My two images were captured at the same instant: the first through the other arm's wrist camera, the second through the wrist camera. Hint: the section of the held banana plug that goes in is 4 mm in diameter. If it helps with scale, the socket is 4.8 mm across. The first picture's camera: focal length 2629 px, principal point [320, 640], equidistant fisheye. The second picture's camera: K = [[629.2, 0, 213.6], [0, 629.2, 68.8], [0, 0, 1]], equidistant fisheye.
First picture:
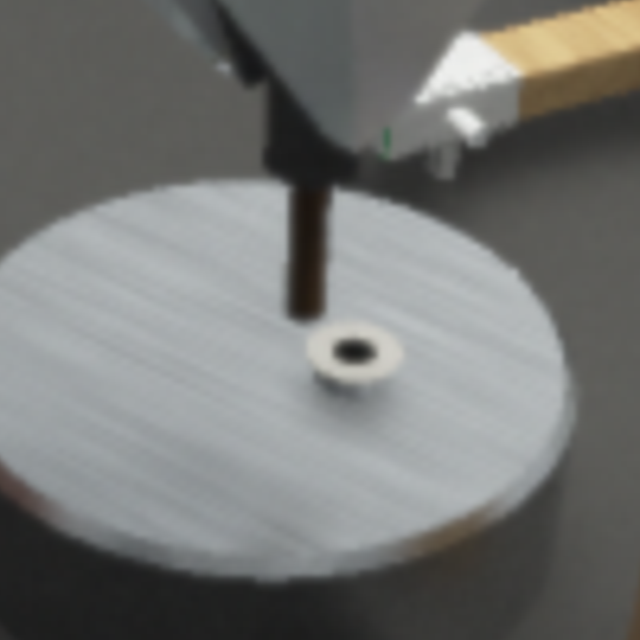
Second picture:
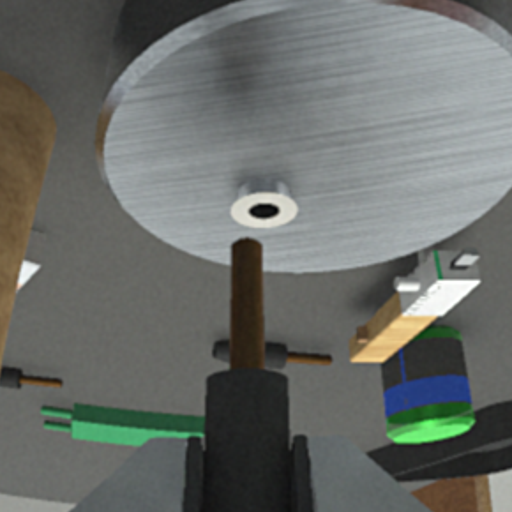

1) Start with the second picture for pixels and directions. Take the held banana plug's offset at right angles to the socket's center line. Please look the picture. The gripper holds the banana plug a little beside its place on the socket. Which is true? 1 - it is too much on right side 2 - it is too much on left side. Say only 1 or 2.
2

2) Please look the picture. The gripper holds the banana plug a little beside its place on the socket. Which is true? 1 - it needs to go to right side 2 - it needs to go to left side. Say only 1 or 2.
1

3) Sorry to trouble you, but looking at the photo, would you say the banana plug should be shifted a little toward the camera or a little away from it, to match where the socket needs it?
away

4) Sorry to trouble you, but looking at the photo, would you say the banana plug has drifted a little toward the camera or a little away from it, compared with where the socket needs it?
toward

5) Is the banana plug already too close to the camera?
Yes
